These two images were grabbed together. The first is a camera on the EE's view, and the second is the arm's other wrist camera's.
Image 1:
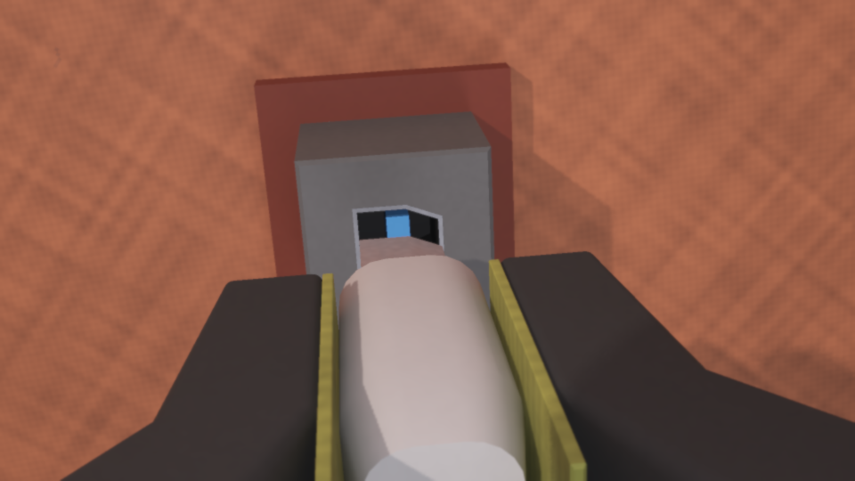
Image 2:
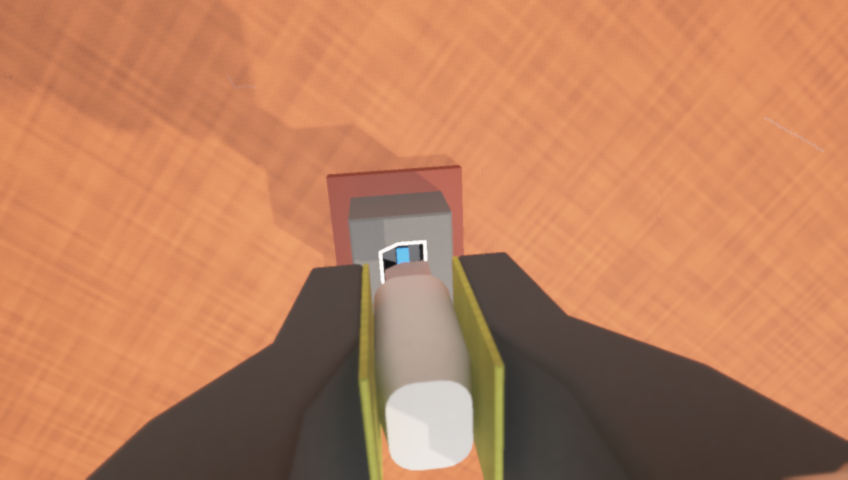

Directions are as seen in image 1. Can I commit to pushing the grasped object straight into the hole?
Yes. It's lined up and straight, so slide it straight in.
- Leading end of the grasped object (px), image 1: [403, 277]
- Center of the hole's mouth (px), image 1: [400, 250]
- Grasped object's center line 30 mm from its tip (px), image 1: [435, 468]
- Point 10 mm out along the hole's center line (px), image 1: [406, 291]
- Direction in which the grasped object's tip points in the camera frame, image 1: [-0.09, -0.35, 0.93]
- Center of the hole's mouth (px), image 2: [403, 266]
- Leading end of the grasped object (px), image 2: [407, 282]
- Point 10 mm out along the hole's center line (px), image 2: [407, 289]
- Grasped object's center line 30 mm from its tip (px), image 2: [424, 391]
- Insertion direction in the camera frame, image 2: [-0.09, -0.35, 0.93]
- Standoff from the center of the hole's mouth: 7.1 mm
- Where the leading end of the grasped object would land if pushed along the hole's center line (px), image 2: [404, 266]
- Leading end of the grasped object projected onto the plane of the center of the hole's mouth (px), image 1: [398, 248]
